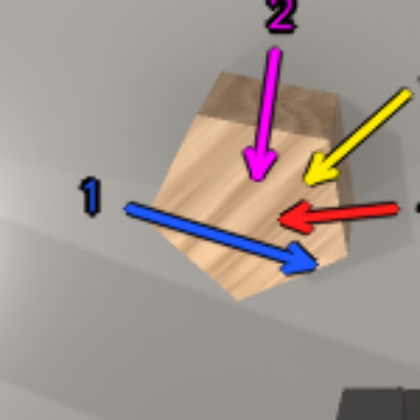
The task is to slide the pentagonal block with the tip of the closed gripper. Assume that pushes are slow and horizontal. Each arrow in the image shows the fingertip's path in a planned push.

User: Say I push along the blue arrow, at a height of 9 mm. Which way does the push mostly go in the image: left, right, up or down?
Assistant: right

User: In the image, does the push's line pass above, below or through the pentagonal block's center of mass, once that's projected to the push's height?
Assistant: Below it

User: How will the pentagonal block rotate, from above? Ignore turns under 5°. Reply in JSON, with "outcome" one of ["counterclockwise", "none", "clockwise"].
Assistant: {"outcome": "counterclockwise"}
